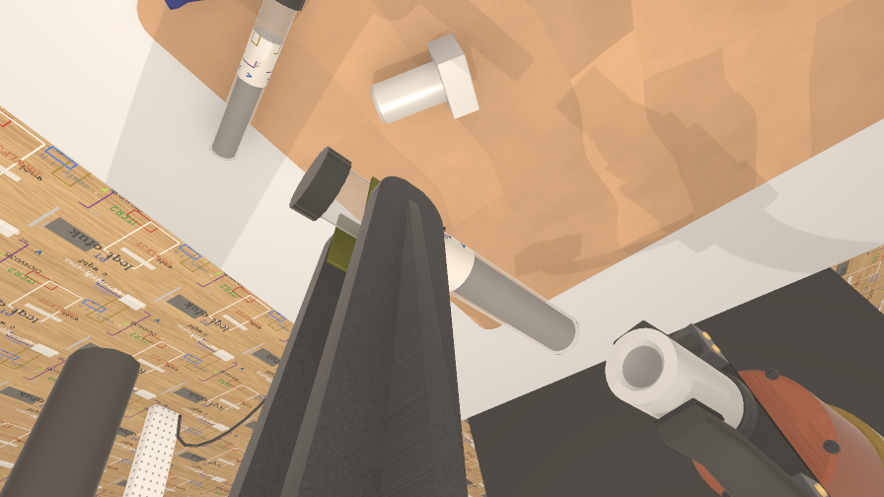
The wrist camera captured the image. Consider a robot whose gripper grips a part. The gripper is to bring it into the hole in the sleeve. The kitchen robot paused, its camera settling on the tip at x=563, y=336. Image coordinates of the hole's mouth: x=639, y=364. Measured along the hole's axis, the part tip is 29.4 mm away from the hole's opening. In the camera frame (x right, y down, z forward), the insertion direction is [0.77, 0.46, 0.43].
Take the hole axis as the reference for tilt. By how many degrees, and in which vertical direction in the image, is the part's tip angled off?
1.6° down
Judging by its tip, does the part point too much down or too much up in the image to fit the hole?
down
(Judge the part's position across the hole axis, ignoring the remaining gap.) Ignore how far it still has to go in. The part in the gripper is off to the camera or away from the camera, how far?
Away from the camera, 7.6 mm.
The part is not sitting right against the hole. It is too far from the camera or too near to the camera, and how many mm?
Too far from the camera, by 7.6 mm.
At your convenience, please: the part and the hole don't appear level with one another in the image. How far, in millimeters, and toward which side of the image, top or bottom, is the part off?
Toward the bottom, 4.7 mm
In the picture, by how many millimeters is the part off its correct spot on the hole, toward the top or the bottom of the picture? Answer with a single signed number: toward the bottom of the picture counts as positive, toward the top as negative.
+4.7 mm
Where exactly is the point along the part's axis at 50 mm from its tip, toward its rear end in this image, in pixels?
x=452, y=266
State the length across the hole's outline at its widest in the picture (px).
44 px
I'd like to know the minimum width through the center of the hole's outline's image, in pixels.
38 px
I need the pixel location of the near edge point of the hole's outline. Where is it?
x=656, y=374
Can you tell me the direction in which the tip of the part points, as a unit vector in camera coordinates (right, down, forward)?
[0.76, 0.49, 0.43]
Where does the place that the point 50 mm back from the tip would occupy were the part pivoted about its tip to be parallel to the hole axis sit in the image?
x=449, y=270
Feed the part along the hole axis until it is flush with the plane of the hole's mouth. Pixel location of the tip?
x=616, y=366
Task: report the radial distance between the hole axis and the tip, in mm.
8.9 mm
